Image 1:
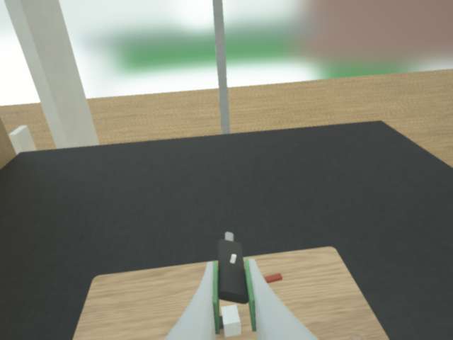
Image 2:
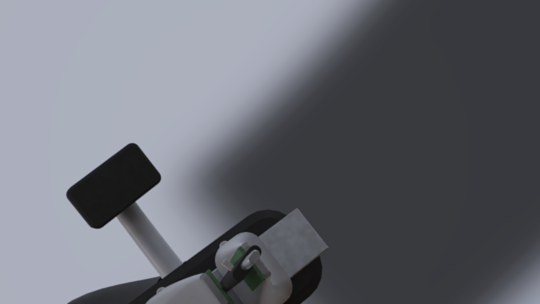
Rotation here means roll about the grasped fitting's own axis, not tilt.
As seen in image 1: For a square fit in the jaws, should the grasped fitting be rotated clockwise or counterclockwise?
counterclockwise
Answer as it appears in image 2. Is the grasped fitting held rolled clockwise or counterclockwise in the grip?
counterclockwise
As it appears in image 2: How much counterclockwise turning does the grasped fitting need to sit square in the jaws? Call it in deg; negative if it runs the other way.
-17
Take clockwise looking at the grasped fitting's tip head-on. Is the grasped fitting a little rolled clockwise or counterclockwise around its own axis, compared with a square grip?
counterclockwise
